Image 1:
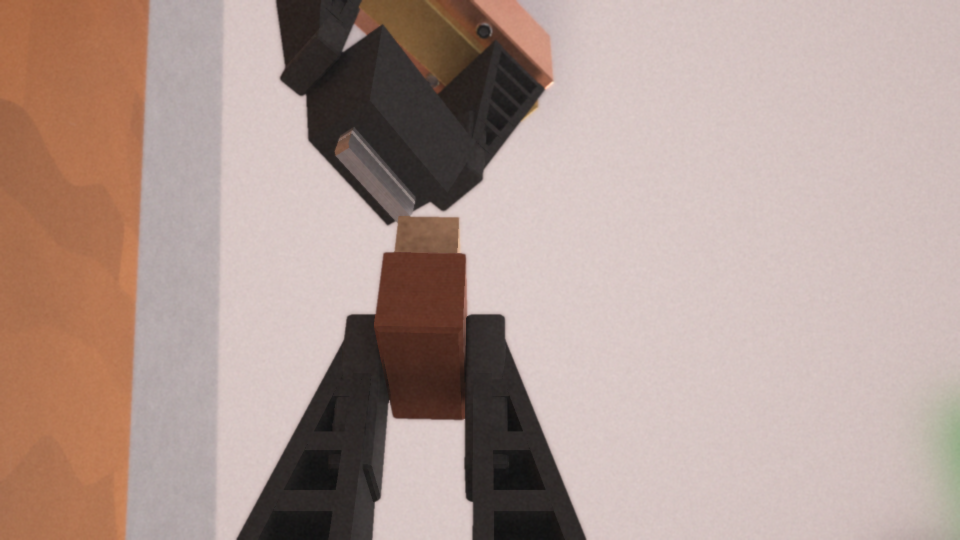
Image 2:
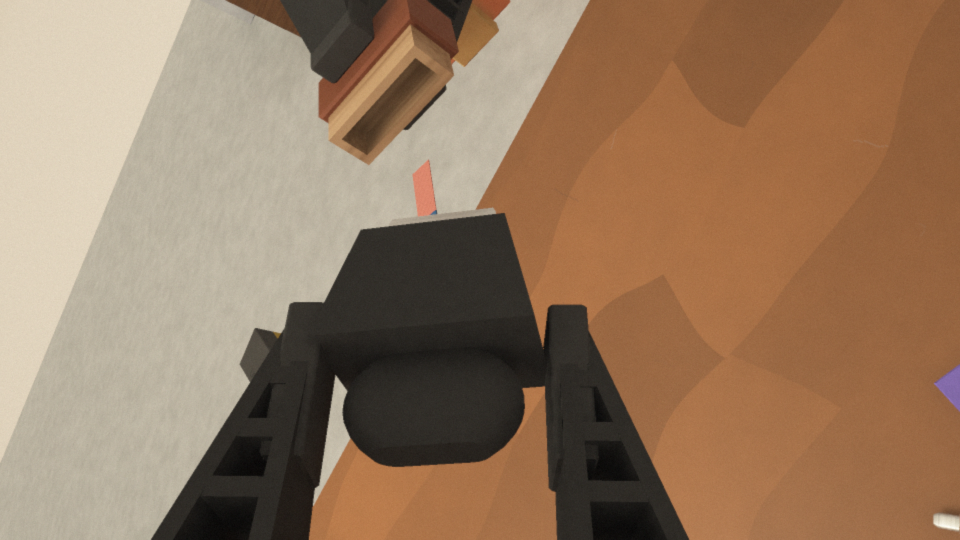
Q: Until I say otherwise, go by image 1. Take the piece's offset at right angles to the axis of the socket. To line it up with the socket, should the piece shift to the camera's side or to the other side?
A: the camera's side

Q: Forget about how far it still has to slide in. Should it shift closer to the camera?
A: Yes

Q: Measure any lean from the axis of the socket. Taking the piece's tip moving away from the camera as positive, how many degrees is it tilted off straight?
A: -12.4°

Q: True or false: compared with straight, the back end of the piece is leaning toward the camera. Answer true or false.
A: false

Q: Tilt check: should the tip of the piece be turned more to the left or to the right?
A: right

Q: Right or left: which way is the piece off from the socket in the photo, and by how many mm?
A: Left, 13.1 mm

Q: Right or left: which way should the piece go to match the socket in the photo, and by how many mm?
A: Right, 13.1 mm

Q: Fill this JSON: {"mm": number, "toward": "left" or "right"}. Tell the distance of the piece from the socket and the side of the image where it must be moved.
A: {"mm": 13.1, "toward": "right"}
